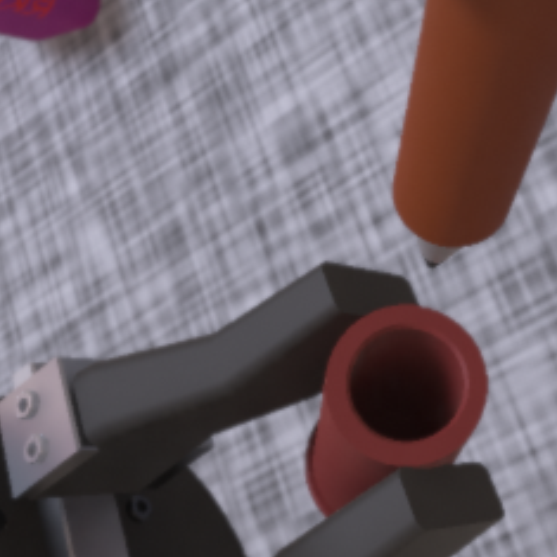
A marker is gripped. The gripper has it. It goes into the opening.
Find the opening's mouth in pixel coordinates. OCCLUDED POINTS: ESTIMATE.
[408, 382]
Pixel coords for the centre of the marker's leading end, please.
[431, 263]
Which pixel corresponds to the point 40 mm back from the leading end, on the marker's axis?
[484, 80]
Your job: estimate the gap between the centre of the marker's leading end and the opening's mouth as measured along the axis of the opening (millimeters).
34.9 mm
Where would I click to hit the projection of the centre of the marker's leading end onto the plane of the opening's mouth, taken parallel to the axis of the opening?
[400, 358]
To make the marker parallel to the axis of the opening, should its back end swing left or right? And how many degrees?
right, 1°
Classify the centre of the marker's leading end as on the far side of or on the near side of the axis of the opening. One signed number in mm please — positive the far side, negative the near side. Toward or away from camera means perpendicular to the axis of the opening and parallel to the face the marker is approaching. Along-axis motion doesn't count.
3.0
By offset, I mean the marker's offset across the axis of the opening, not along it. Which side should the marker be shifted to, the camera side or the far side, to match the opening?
The camera side, 3.0 mm.
